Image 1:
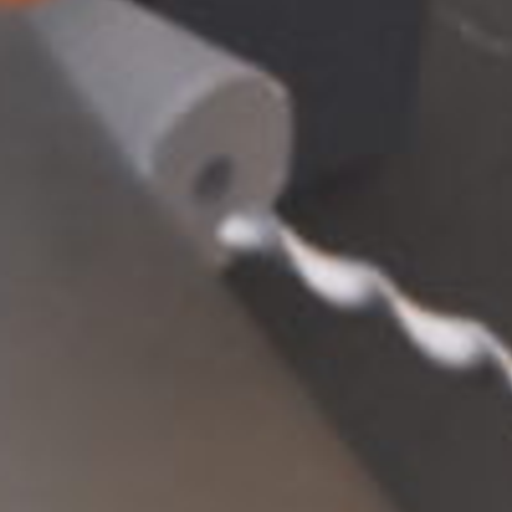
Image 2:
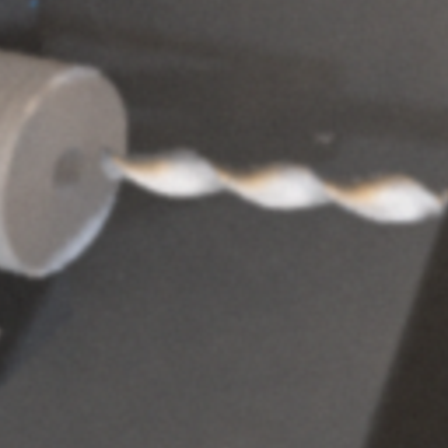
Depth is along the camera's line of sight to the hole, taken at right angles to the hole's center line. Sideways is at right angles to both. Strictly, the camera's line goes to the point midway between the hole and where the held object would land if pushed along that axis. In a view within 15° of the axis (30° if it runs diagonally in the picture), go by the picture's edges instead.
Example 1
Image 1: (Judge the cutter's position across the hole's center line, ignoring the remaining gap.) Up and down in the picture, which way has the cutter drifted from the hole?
Down

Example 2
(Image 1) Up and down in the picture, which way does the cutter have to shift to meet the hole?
Up

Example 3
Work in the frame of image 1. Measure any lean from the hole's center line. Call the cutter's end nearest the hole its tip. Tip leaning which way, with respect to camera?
Toward the camera.

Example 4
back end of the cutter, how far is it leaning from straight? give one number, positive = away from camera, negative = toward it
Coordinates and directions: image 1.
+4.3°

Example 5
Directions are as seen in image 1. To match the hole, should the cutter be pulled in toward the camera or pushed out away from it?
Pulled in

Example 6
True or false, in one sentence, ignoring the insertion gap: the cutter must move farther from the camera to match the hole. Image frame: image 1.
False, it must not move farther from the camera.
